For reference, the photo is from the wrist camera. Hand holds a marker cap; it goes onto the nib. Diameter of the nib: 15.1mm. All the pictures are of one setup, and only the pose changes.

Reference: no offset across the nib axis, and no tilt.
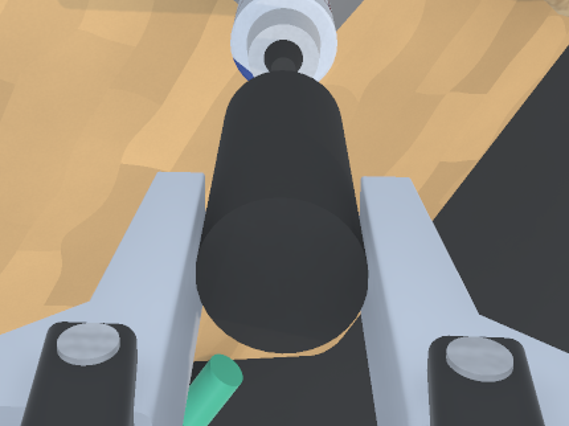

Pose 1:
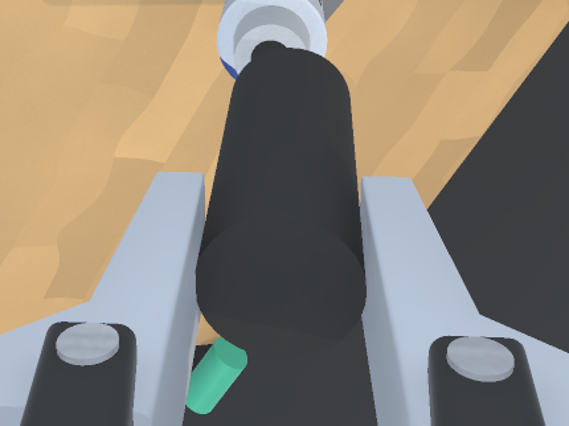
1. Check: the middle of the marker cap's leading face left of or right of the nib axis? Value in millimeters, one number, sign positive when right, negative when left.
+3.4
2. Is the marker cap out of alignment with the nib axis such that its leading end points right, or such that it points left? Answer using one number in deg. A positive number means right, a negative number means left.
+2
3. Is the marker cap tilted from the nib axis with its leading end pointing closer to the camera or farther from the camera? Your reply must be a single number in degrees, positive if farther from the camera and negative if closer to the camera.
-5
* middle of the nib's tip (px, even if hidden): (270, 72)
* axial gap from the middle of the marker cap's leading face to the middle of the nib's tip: 23.8 mm
